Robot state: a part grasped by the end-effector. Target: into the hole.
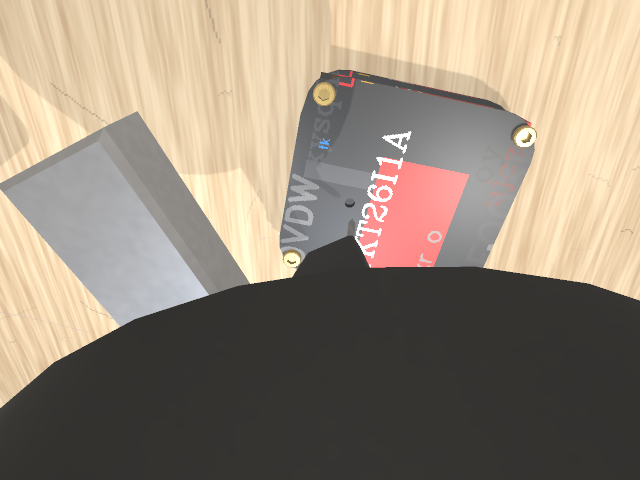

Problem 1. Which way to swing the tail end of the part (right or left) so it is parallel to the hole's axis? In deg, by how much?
right, 5 degrees
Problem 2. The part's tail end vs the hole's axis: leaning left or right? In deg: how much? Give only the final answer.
left, 5 degrees
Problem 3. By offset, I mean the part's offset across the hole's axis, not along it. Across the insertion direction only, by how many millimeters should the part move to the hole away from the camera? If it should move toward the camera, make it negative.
-1.4 mm
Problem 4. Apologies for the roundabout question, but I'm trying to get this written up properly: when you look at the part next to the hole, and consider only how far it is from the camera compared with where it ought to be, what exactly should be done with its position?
Move it closer to the camera
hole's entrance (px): (349, 203)
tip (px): (352, 219)
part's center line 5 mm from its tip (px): (351, 227)
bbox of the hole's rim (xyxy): [344, 198, 354, 207]
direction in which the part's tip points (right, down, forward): [0.11, -0.50, 0.86]
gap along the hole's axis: 8.8 mm
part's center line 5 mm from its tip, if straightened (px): (352, 226)
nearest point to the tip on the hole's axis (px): (350, 215)
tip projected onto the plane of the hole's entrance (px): (351, 206)
